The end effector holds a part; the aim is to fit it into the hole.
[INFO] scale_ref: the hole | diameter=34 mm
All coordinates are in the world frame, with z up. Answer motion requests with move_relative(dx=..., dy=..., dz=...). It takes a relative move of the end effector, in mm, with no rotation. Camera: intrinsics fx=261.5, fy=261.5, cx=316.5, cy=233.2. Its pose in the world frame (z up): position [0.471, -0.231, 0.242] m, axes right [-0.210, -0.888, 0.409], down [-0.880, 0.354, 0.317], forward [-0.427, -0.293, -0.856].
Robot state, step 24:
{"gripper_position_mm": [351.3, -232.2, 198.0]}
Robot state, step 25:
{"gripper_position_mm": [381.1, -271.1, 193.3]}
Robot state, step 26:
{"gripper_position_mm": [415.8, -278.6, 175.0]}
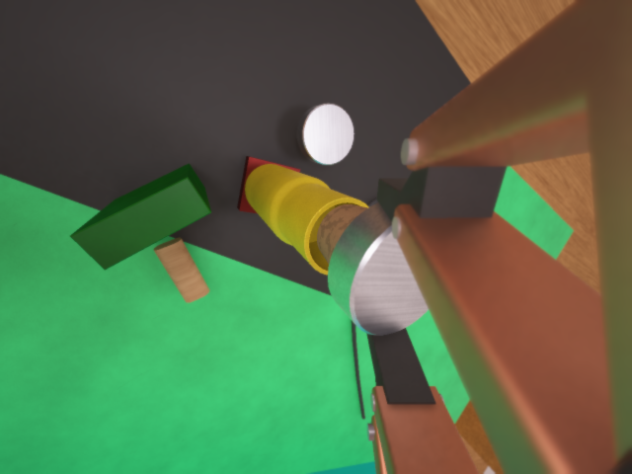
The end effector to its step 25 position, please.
move_relative(dx=-34.7, dy=7.5, dz=18.3)
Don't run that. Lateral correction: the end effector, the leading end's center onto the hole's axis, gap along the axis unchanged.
move_relative(dx=-3.7, dy=-0.1, dz=0.0)
